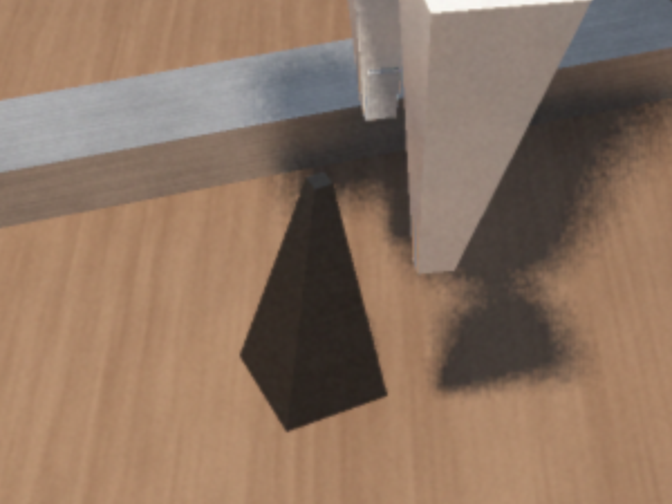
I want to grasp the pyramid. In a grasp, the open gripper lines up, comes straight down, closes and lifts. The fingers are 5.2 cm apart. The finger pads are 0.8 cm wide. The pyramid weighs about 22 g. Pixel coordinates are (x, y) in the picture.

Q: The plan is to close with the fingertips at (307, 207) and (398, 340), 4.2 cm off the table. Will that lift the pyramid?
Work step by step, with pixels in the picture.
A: Way in: clear.
The fingers overlap it by 2.5 cm from their tips.
Width at the pads: 1.4 cm
Once gripped, the pads press on it about 10° from head-on.
Weight: about 22 g
Center of mass: (314, 323), 0.5 cm horizontally from the middle of where it's gripped
The pads can hold that.
Answer: Yes.
